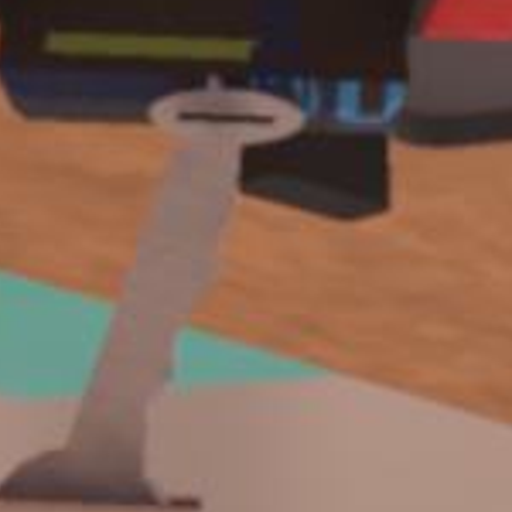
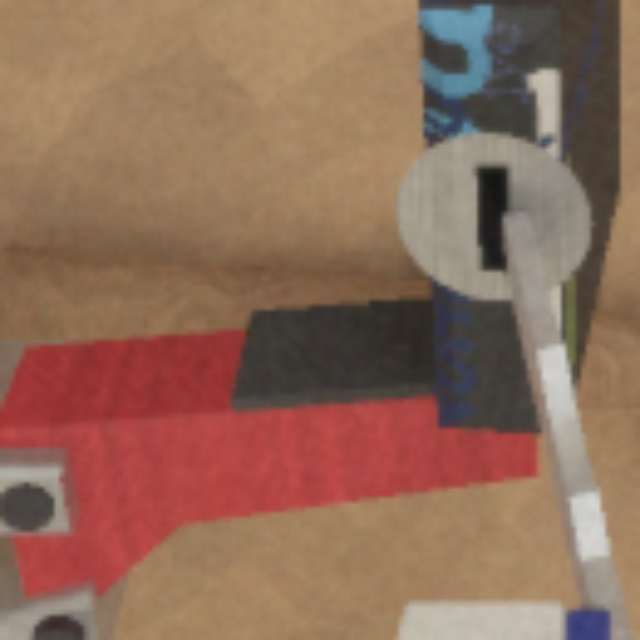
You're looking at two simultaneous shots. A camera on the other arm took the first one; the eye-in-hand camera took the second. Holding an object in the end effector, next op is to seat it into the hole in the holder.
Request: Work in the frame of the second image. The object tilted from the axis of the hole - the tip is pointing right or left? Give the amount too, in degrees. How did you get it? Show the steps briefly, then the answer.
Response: Tip at (515, 224)
20 mm back along its center line: (571, 468)
If it were straight, that would be at (460, 409)
The difference has a component of 126.2 px right
At about 15.41 px/mm, that's 126.2 / 15.41 = 8.2 mm
Its rear end leans asin(8.2 / 20) = 24° that way, so its tip points left
Final answer: 24° left
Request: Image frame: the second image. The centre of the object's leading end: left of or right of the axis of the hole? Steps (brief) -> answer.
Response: Tip at (515, 224), hole at (493, 218)
Gap along the axis ≈ 0.9 mm
Pushed straight in, it lands at (517, 217)
Its miss has a component of 22.1 px right
Scale that way ≈ 13.39 px/mm
Offset = 22.1 / 13.39 = 1.7 mm
Final answer: right
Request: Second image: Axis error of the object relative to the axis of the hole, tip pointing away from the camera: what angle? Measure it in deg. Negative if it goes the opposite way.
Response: -13
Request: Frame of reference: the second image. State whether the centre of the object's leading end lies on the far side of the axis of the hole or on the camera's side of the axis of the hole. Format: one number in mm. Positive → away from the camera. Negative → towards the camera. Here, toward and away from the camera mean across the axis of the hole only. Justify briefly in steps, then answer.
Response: The second image: tip at (515, 224), hole at (493, 218)
The first image: tip at (227, 132), hole at (226, 117)
Let g be the gap along the axis, d the offset away from the second image's camera, and s the offset to the right in the second image
s ≈ 1.7 mm
In the second image it looks 0.0 mm out along the axis: 0.59 g + 0.81 d - 0.01 s = 0.0
In the first image it looks 1.4 mm out along the axis: 0.94 g - 0.09 d + 0.33 s = 1.4
Solving: g = 0.8 mm, d = -0.6 mm
Final answer: -0.6
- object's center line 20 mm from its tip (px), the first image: (157, 327)
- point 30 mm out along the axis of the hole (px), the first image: (212, 444)
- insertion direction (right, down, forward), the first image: [0.03, -0.92, 0.38]
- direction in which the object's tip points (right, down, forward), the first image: [0.34, -0.94, 0.04]
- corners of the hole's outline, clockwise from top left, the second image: (476, 163), (508, 165), (511, 272), (479, 270)
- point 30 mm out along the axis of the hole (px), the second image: (399, 515)
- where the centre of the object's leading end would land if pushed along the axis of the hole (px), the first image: (228, 124)
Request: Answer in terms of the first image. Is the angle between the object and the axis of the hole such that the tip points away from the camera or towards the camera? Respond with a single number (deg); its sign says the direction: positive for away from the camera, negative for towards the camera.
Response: -21
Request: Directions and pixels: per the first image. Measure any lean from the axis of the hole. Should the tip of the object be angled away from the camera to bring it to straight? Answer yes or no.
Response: yes
